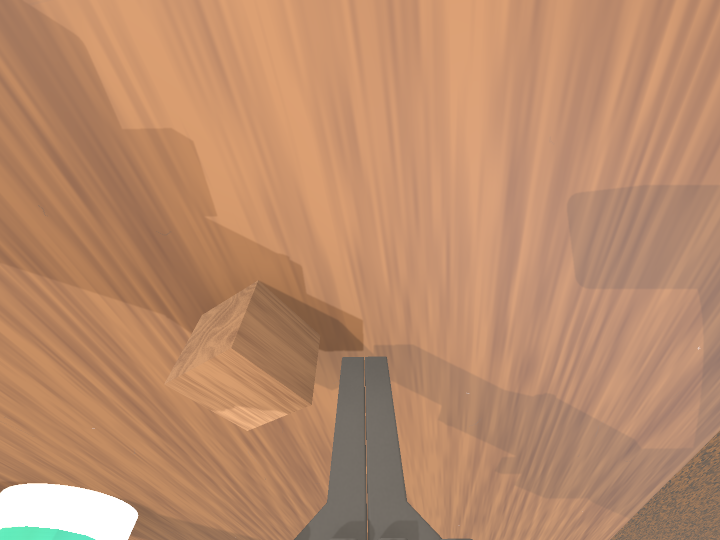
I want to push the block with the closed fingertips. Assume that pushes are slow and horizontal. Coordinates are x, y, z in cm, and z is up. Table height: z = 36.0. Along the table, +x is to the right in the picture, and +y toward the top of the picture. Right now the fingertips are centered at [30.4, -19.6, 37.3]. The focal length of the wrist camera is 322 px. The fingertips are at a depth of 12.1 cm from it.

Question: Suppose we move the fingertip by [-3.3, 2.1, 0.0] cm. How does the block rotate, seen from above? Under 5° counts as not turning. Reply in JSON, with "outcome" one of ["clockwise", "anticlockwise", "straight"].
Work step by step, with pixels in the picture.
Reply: The push goes from [364, 371] to [266, 333].
In the picture, it goes mostly left.
The center of mass is at [252, 356]. Projected to the push's height, it's at [254, 352].
The push's line passes above the center of mass.
Pushing left, above the center of mass, turns it counterclockwise.
Answer: {"outcome": "anticlockwise"}
